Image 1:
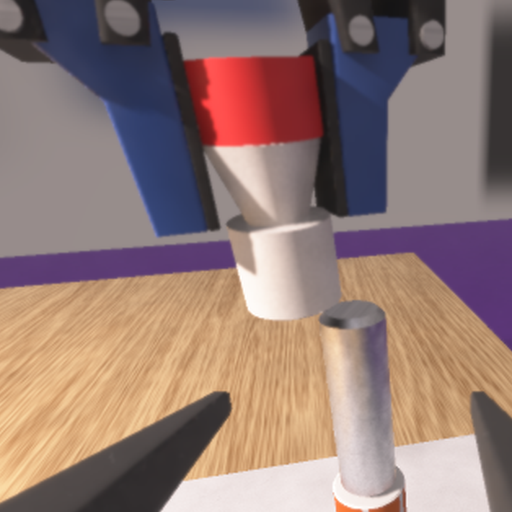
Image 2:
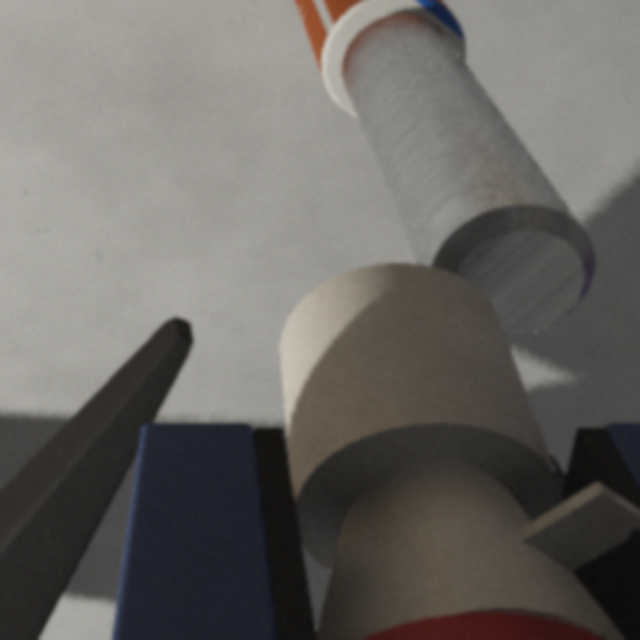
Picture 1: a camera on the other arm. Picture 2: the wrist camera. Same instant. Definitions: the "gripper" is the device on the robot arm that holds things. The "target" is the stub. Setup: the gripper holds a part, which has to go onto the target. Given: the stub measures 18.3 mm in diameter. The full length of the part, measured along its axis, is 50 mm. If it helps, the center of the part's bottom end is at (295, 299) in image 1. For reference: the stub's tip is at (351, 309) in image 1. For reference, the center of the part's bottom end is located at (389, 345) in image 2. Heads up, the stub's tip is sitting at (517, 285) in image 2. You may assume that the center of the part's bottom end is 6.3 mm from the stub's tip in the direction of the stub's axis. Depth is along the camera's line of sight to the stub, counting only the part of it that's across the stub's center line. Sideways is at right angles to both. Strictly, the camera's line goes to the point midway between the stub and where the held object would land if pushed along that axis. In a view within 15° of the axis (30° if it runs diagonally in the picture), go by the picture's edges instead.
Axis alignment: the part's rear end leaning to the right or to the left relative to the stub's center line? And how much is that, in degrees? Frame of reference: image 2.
Left, 4°
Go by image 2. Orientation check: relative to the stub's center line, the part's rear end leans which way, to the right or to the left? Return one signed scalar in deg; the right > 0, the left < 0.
-4
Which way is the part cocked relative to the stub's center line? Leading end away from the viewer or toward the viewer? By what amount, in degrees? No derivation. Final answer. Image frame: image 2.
Toward, 3°
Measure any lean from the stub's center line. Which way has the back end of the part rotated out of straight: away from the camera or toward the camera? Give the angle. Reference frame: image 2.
Away from the camera, 3°
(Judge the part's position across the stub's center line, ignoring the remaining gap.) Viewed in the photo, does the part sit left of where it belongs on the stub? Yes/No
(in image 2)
Yes
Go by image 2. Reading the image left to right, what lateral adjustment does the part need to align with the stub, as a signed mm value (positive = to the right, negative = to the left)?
+14.8 mm
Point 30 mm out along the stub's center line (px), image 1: (339, 192)
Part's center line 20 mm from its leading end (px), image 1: (279, 218)
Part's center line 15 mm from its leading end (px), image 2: (416, 465)
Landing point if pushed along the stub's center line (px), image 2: (377, 307)
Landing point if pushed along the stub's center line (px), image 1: (299, 323)
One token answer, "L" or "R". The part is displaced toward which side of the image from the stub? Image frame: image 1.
L
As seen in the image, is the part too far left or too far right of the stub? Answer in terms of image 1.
Too far left
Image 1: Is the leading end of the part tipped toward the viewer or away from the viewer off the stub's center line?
Away
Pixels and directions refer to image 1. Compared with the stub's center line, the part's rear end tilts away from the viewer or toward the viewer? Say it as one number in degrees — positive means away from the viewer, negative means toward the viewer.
-5
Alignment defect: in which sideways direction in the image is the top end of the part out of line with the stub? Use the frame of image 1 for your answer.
Left
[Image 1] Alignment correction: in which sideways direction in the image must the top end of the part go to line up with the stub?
Right
